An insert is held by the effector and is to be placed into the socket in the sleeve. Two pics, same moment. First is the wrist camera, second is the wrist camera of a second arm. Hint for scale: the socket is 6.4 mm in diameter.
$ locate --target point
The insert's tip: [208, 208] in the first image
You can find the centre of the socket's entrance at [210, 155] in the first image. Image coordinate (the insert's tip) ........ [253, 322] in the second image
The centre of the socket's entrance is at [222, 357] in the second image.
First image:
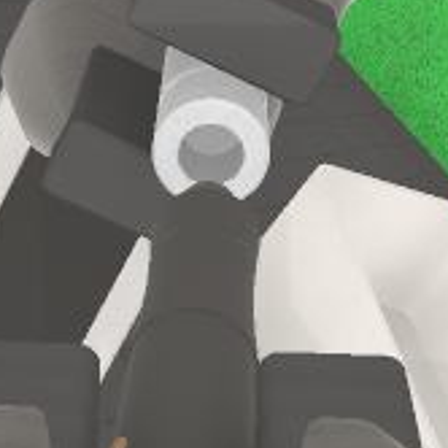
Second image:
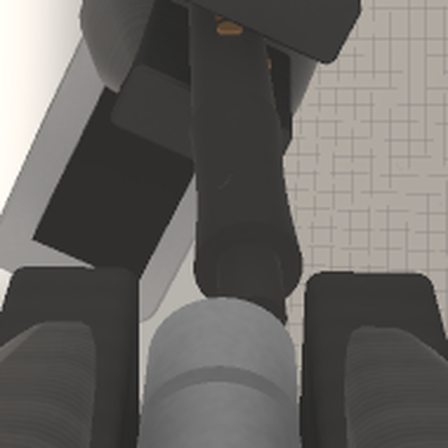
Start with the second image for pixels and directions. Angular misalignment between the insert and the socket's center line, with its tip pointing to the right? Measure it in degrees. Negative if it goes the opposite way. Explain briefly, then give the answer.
Tip at [253, 322]
50 mm back along its center line: [226, 38]
If it were straight, that would be at [250, 58]
The difference has a component of 24.2 px to the left
At about 8.19 px/mm, that's 24.2 / 8.19 = 3.0 mm
Its back end leans asin(3.0 / 50) = 3° that way, so its tip points to the right
Answer: +3
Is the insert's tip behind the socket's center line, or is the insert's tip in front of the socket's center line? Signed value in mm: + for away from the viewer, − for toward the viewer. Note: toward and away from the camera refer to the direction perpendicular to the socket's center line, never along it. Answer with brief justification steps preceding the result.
The second image: tip at [253, 322], socket at [222, 357]
The first image: tip at [208, 208], socket at [210, 155]
Let g be the gap along the axis, d the offset away from the second image's camera, and s the offset to the right in the second image
s ≈ 2.5 mm
In the second image it looks 2.7 mm out along the axis: 0.63 g - 0.78 d + 0.02 s = 2.7
In the first image it looks 4.8 mm out along the axis: 0.42 g + 0.39 d + 0.82 s = 4.8
Solving: g = 5.5 mm, d = 1.1 mm
Answer: +1.1
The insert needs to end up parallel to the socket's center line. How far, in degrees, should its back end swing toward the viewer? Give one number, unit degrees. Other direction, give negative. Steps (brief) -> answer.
Tip at [253, 322]
50 mm back along its center line: [226, 38]
If it were straight, that would be at [250, 58]
The difference has a component of 20.7 px toward the viewer
At about 7.49 px/mm, that's 20.7 / 7.49 = 2.8 mm
Its back end leans asin(2.8 / 50) = 3° that way, so its tip points away from the viewer
Answer: -3
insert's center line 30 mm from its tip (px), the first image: [191, 376]
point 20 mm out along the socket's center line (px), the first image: [206, 260]
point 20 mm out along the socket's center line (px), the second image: [226, 212]
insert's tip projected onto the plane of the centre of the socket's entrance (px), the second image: [254, 369]
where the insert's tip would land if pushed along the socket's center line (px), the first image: [209, 181]
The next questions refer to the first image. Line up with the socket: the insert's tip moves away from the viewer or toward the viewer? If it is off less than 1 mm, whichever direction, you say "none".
toward
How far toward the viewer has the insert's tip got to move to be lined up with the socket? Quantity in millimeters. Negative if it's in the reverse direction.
+2.7
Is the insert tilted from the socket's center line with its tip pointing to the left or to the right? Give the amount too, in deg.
right, 1 deg
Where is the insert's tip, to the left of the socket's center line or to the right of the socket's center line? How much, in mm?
0.0 mm
